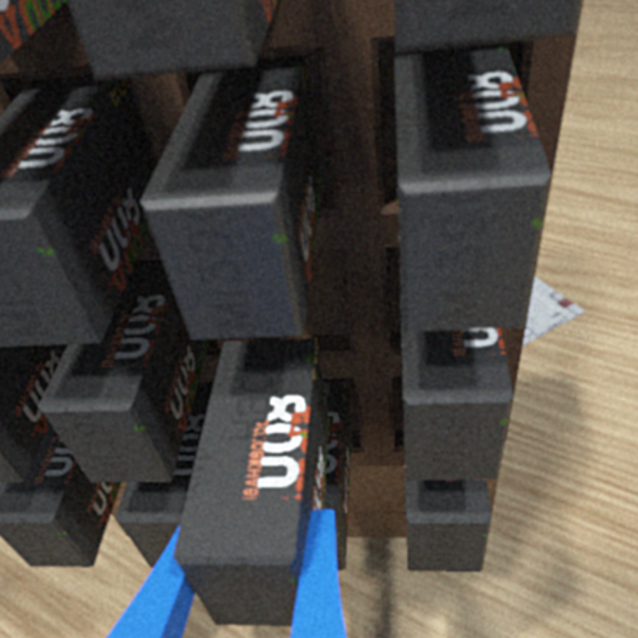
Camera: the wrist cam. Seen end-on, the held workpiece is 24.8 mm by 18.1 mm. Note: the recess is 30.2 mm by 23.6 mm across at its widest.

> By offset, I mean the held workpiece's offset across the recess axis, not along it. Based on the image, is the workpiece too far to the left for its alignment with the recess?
Yes
